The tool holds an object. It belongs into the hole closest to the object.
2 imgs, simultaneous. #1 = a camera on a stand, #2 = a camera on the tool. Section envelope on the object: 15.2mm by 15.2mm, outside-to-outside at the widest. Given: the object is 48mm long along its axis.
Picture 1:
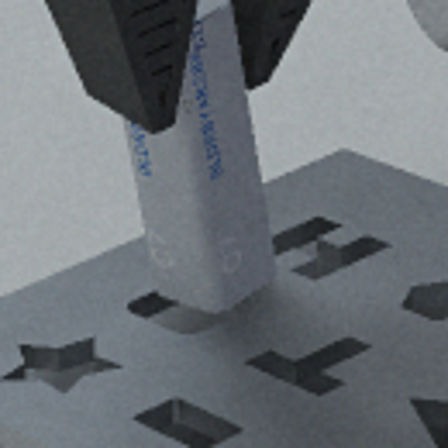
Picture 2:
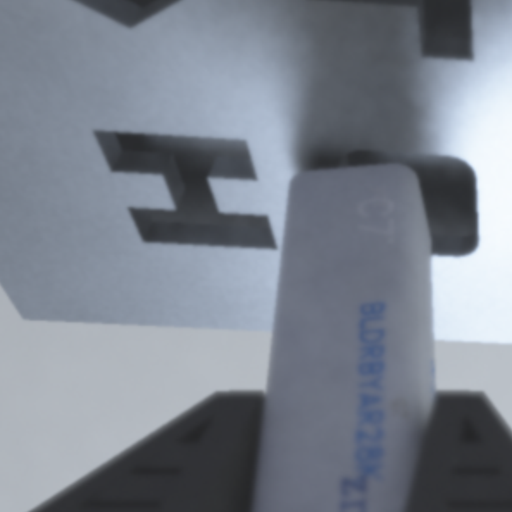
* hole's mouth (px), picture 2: (412, 207)
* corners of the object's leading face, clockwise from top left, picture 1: (154, 294), (214, 252), (280, 273), (220, 316)
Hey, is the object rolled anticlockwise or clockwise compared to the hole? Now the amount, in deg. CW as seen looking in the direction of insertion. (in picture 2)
5 deg anticlockwise
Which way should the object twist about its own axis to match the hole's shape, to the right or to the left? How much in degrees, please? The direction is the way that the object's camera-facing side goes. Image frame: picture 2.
5 deg right
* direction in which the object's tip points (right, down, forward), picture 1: [0.17, 0.81, 0.56]
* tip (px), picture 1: (217, 283)
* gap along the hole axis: 1.2 mm
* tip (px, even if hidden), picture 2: (363, 214)
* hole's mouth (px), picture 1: (192, 304)
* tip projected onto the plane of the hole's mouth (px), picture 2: (364, 208)
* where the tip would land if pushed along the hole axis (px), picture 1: (217, 290)
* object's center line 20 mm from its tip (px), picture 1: (197, 173)
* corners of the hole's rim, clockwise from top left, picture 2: (335, 148), (476, 157), (480, 258), (355, 251)
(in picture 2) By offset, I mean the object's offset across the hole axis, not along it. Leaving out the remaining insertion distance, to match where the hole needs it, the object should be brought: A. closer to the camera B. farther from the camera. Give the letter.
A
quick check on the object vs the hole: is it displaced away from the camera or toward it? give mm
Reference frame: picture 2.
away from the camera, 2.2 mm
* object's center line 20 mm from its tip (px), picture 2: (359, 334)
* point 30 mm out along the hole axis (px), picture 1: (180, 127)
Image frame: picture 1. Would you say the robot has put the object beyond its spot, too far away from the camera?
Yes
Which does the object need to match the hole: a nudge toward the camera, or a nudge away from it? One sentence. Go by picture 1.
It needs a nudge toward the camera.
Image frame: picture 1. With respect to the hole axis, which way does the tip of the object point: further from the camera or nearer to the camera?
further
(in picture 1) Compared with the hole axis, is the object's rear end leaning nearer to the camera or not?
yes
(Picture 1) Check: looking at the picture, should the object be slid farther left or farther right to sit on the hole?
Farther left
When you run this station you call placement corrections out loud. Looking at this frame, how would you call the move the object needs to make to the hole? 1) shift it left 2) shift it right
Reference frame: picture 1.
1
